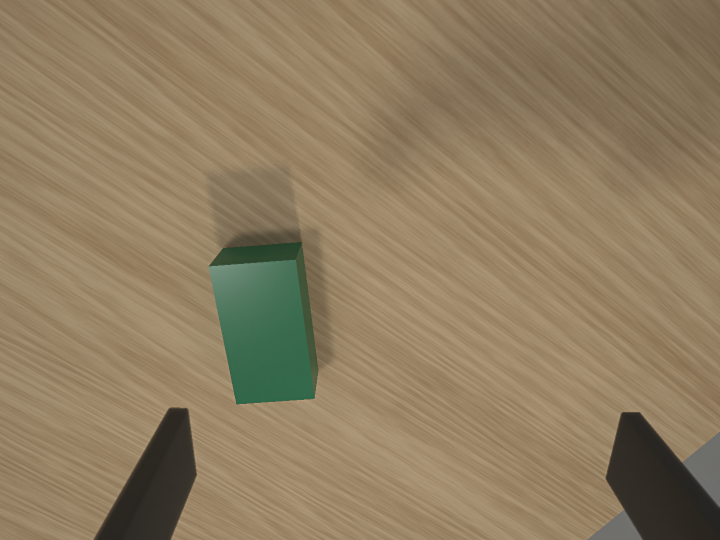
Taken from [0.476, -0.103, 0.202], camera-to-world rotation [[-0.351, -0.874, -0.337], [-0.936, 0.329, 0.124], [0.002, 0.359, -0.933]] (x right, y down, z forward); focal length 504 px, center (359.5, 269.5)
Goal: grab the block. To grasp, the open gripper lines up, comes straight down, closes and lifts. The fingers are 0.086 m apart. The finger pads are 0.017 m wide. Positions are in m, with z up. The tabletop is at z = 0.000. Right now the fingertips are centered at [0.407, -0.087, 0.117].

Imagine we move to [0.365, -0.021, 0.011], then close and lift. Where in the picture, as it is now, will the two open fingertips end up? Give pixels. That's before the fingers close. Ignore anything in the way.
[178, 393] and [371, 395]

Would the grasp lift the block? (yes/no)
yes

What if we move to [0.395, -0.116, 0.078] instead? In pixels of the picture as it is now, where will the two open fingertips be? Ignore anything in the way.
[351, 345] and [657, 349]

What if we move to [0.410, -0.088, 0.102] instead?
[212, 383] and [581, 386]

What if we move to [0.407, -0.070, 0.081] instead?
[179, 369] and [489, 372]

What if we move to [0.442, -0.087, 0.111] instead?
[122, 281] and [562, 286]

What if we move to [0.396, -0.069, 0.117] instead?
[143, 499] and [538, 503]
